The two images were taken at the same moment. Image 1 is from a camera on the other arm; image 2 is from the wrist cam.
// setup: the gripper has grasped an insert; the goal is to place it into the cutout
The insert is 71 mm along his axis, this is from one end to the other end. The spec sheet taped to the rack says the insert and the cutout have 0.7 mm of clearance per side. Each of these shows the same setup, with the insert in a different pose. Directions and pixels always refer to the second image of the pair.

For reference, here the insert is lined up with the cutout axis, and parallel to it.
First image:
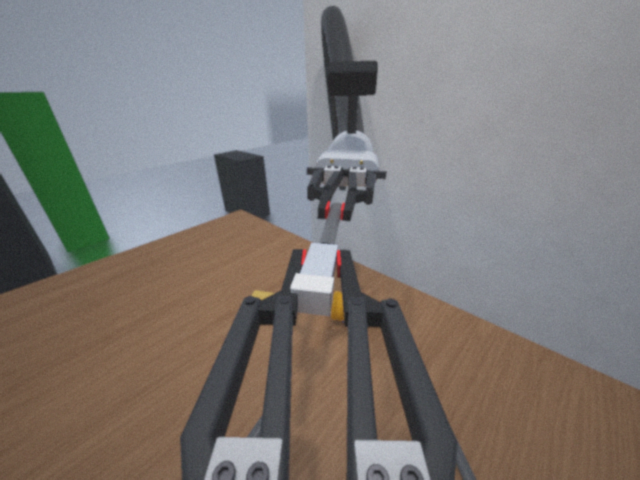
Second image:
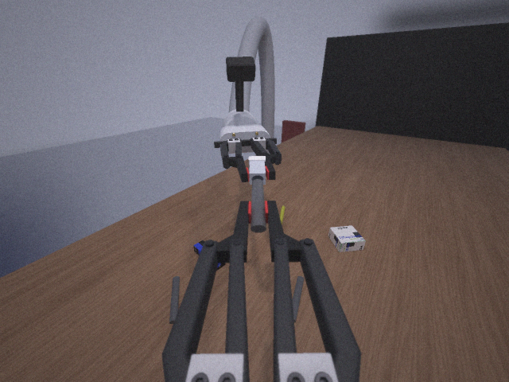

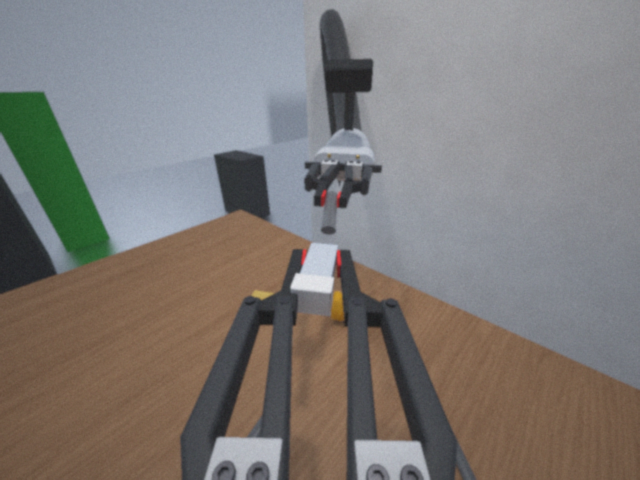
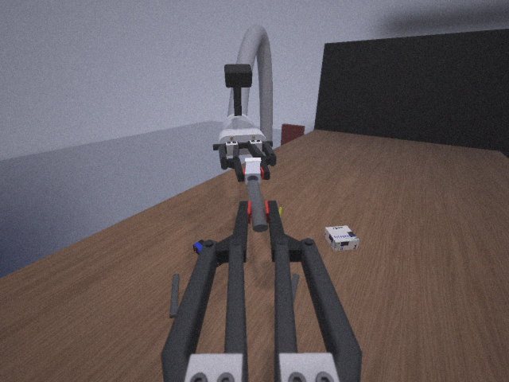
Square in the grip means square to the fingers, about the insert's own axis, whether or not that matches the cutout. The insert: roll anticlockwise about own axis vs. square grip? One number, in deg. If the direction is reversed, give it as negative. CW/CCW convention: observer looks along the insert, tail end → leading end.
+3.0

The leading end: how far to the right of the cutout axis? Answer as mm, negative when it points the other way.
0

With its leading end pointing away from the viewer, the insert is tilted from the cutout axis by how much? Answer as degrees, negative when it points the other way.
+0.5
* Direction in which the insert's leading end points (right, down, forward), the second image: [-0.08, -0.46, 0.89]

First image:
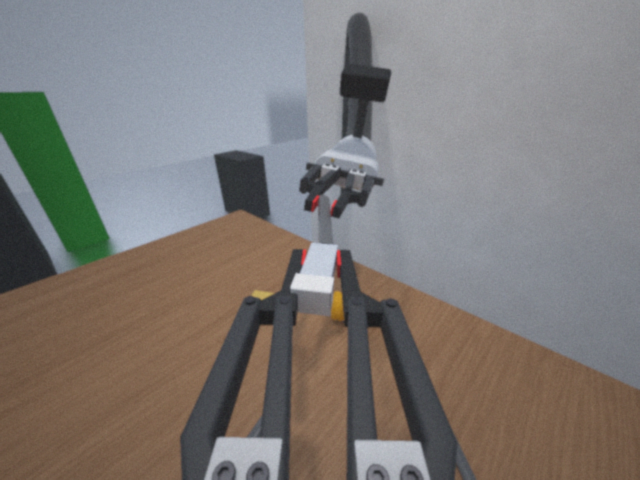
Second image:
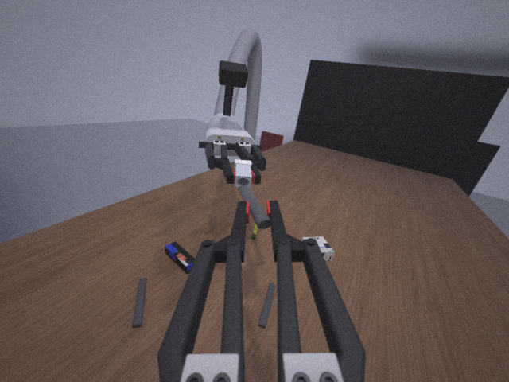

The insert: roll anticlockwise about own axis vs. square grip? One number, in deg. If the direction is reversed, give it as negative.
+10.8

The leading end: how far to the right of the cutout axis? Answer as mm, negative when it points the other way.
0

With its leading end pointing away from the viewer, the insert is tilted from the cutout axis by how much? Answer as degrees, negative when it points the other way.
+4.8
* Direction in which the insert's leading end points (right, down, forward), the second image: [-0.25, -0.35, 0.90]

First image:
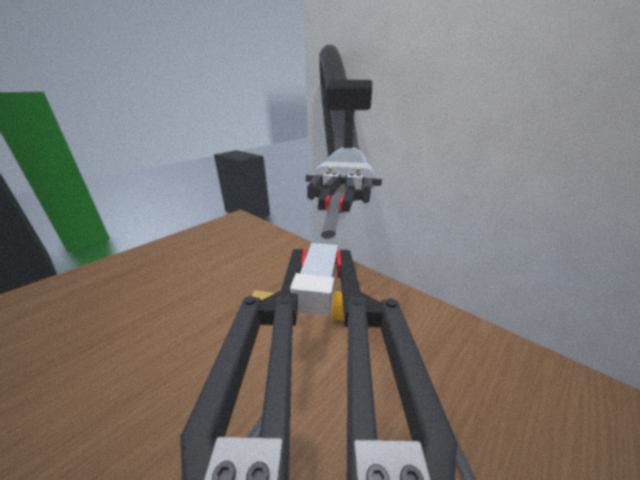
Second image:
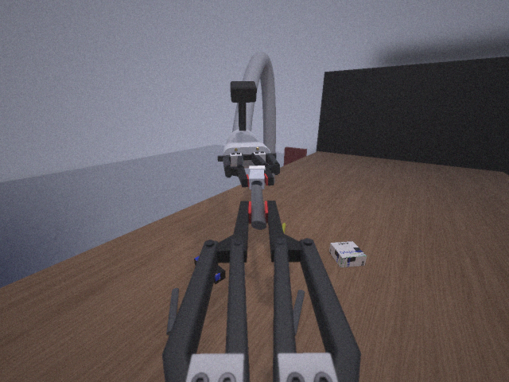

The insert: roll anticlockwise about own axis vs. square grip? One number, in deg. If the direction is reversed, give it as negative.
-15.7

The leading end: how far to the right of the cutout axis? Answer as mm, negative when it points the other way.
0

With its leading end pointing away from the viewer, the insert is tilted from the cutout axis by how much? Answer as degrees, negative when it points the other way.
+0.2
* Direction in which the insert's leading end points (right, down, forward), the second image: [-0.01, -0.36, 0.93]

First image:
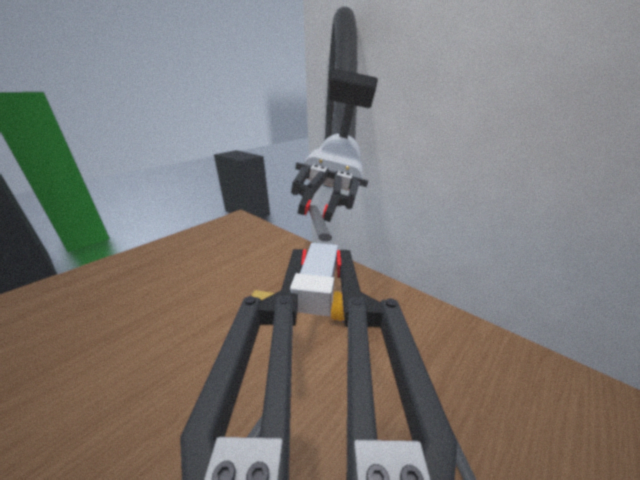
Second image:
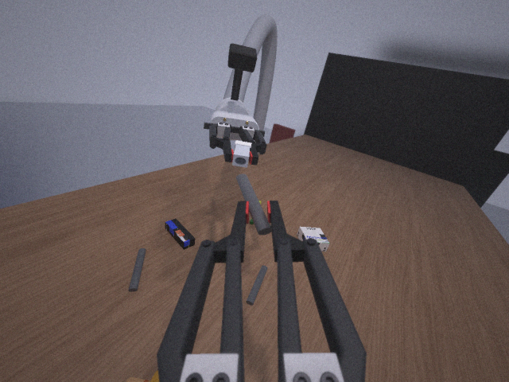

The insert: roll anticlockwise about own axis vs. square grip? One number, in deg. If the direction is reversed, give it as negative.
-1.2

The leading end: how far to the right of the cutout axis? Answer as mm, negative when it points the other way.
+3

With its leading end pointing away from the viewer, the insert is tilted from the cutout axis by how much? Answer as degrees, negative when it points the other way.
-5.3
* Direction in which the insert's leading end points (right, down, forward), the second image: [-0.27, -0.57, 0.77]

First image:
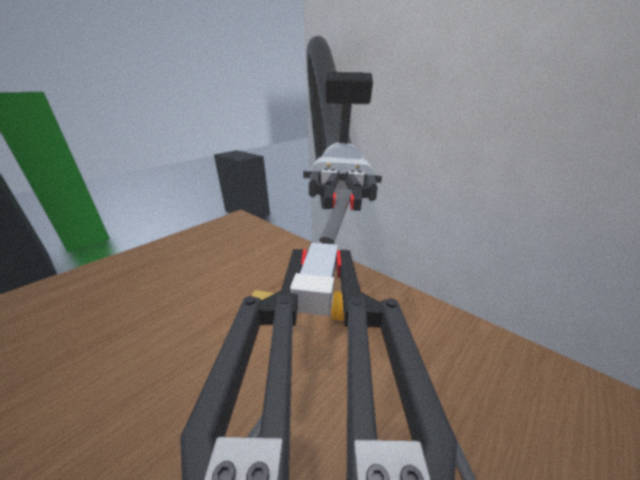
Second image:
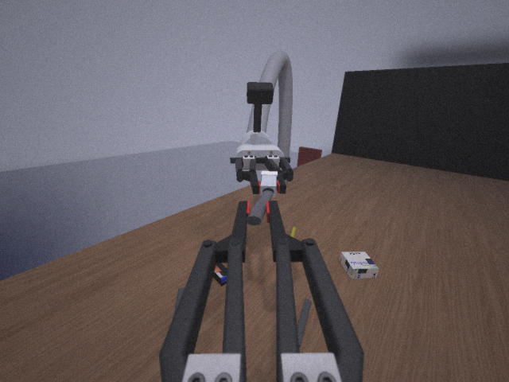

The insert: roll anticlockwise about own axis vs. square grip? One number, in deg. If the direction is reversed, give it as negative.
-1.4

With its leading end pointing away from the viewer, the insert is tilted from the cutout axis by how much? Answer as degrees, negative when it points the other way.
+7.6
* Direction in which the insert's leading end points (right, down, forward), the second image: [0.19, -0.24, 0.95]
